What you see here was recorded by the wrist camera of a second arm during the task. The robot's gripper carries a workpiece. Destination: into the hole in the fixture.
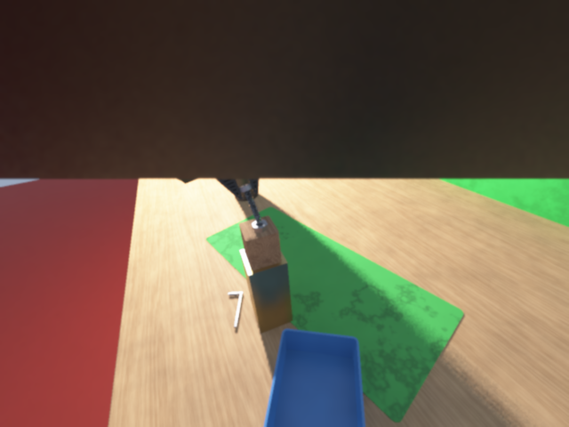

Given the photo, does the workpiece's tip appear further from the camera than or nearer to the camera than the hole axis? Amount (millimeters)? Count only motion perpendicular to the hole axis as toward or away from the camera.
Can't tell exactly from this view: somewhere between 6.0 mm nearer and 4.0 mm further. I'd look again from closer, or from another side.
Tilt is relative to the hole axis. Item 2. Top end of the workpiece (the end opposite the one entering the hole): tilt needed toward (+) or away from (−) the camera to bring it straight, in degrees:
17°
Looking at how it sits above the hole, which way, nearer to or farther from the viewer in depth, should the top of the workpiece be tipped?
Toward the viewer
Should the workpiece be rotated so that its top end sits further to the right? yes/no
yes
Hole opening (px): (259, 223)
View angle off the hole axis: 56°
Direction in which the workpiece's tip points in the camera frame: [0.34, 0.90, 0.28]
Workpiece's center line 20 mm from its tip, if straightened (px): (257, 207)
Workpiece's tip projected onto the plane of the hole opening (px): (259, 223)
